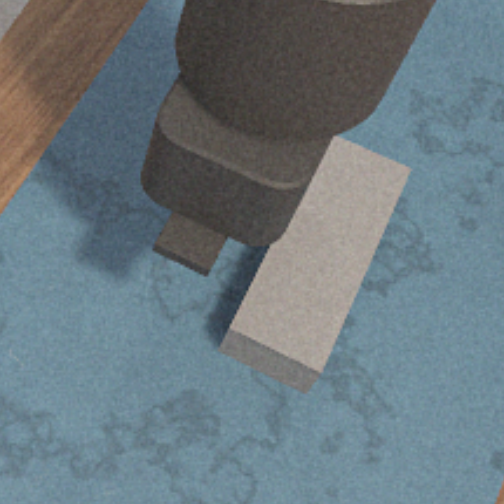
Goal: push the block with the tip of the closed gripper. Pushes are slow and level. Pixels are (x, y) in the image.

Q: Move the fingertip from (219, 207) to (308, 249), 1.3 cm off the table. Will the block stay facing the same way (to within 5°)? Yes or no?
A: Yes
